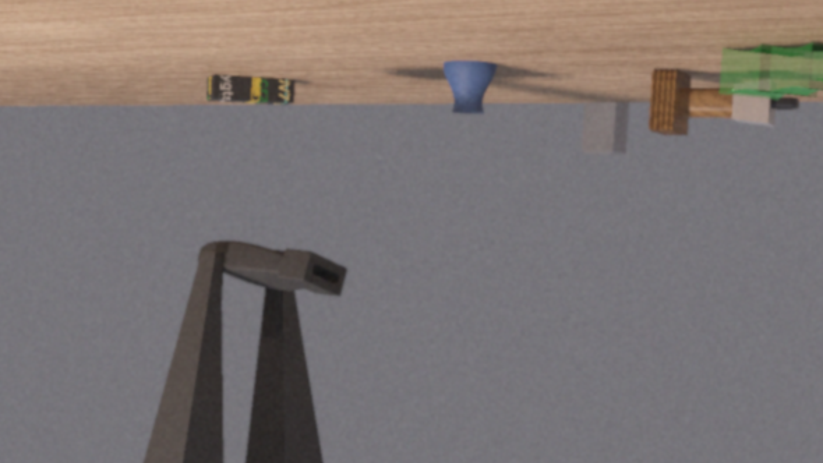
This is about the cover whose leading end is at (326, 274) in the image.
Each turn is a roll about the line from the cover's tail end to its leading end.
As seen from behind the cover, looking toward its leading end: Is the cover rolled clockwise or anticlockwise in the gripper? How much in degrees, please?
18 degrees anticlockwise
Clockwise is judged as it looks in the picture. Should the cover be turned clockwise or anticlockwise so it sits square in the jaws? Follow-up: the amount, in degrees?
18 degrees anticlockwise
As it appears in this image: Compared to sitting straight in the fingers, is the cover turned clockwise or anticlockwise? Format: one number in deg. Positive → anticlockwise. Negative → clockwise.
-18
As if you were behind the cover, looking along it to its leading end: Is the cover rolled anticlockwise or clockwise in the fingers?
Anticlockwise
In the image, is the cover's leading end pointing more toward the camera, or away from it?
Toward
